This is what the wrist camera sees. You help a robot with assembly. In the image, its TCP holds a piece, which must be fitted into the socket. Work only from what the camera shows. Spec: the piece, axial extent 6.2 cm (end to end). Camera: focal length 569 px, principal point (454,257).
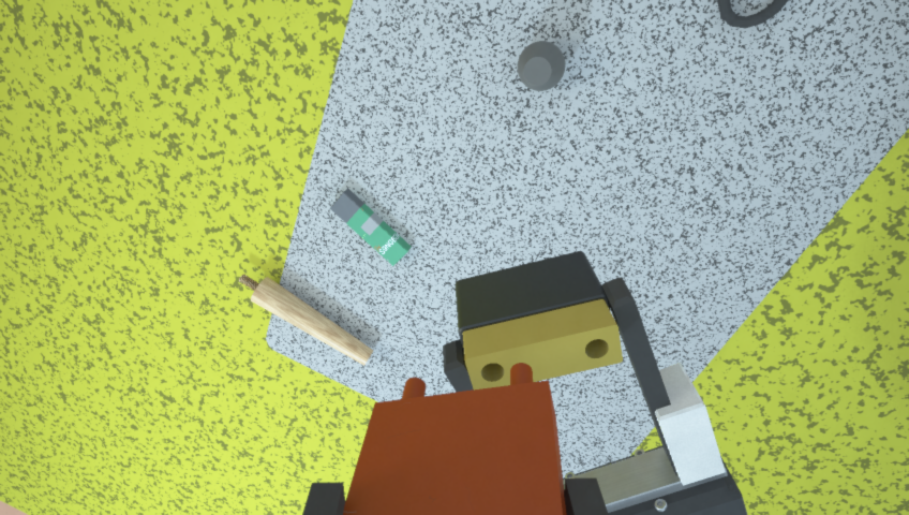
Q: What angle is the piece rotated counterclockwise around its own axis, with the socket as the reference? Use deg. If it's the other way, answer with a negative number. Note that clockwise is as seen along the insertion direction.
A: -1
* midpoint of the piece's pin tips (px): (467,377)
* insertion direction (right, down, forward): [-0.03, -0.46, 0.89]
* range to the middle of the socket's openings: 19.4 cm
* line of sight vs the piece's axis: 39°
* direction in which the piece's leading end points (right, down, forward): [0.08, -0.46, 0.89]
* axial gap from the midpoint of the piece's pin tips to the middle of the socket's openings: 4.3 mm
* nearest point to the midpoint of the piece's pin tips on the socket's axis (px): (546,368)
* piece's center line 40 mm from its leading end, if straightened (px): (476,475)
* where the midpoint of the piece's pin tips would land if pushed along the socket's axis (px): (467,369)
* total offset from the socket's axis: 25.8 mm
